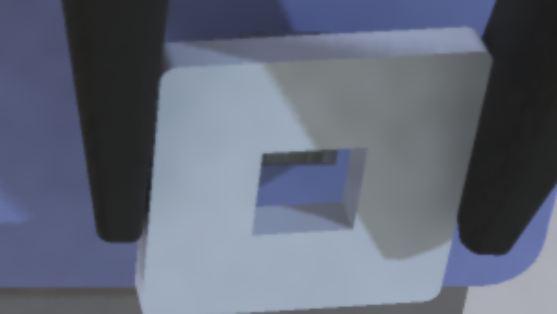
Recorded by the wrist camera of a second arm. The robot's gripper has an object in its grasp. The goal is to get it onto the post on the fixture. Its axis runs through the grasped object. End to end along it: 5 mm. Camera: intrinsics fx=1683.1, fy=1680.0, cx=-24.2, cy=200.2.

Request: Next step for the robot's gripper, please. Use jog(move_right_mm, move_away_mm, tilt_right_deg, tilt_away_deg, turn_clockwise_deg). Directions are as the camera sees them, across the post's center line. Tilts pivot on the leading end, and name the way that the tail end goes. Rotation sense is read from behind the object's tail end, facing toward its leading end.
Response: jog(0.5, -1.8, -6, -2, -1)

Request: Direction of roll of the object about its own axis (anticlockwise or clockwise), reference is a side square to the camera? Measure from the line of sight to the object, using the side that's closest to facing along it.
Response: Clockwise
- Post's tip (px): (297, 139)
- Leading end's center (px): (298, 164)
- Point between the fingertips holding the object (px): (296, 185)
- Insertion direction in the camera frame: [0.01, -0.62, 0.78]
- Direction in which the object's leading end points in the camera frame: [-0.09, -0.63, 0.77]
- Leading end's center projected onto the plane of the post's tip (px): (295, 153)
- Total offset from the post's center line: 1.9 mm
